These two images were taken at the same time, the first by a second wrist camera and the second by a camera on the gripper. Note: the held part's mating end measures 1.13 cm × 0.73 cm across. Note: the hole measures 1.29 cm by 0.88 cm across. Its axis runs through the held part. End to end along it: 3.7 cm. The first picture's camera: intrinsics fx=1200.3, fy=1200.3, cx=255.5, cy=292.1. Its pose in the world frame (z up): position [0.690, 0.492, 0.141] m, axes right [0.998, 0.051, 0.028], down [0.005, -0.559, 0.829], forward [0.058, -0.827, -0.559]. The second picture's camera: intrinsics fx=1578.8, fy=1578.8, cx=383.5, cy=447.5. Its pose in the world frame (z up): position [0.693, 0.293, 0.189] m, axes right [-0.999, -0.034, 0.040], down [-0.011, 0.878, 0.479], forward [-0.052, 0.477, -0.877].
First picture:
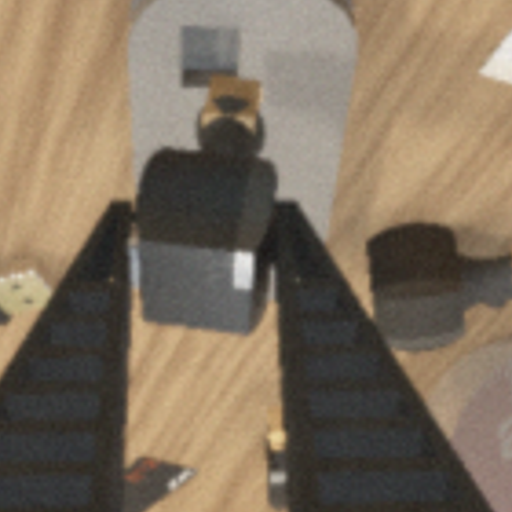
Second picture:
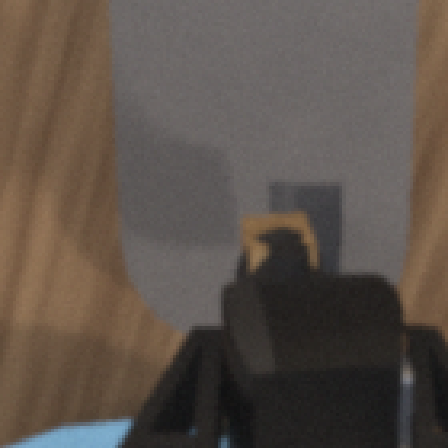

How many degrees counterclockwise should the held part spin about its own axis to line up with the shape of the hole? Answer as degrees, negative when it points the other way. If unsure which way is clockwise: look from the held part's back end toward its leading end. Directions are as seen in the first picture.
-1
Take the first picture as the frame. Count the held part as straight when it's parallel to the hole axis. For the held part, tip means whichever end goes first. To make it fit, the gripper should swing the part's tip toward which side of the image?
Left
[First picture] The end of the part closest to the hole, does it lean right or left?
It leans right.
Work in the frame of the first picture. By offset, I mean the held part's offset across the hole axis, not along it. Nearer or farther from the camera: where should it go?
nearer
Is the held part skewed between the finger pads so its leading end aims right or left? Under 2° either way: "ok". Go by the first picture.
right
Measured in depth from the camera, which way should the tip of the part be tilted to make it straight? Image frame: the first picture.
Toward the camera
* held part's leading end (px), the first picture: (236, 106)
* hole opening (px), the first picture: (210, 58)
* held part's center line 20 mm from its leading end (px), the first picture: (215, 200)
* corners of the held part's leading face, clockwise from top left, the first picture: (213, 74), (260, 80), (257, 136), (212, 130)
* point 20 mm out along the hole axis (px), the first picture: (211, 159)
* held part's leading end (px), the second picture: (272, 256)
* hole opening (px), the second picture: (305, 234)
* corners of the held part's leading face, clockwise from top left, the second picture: (242, 216), (302, 213), (302, 295), (243, 299)
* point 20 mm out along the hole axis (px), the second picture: (304, 300)
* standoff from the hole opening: 9 mm
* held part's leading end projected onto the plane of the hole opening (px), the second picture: (274, 228)
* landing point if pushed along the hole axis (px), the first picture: (235, 61)
